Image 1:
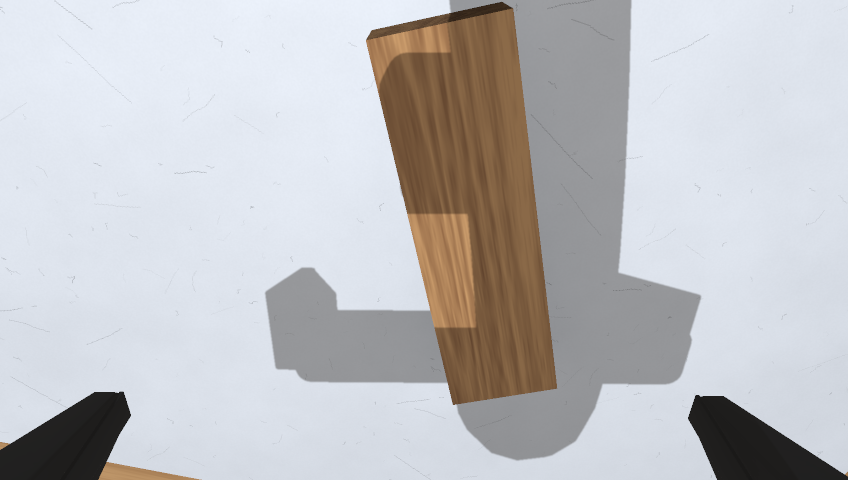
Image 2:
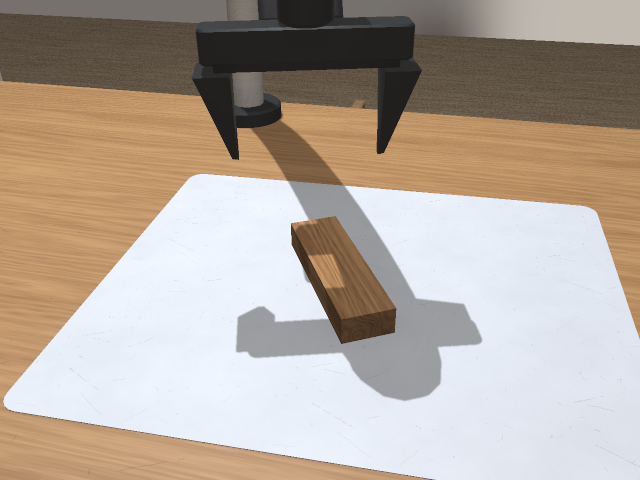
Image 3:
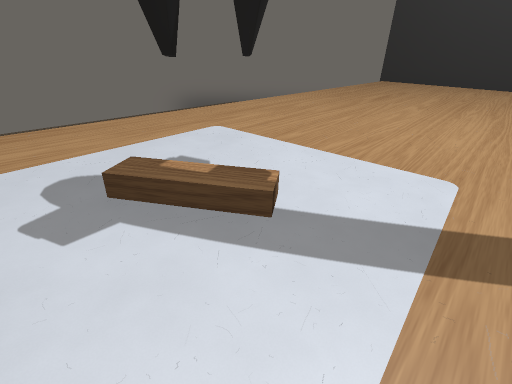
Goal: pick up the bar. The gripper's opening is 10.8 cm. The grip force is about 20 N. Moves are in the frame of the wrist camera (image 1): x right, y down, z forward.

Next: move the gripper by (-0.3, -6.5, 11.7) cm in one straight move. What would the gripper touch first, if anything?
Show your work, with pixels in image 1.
Path of the gripper's tip: (412, 404) to (409, 159)
Height above the table: 11.6 cm to -1.8 cm
After 11.6 cm, a finger hits the table at (554, 170).
Answer: The table
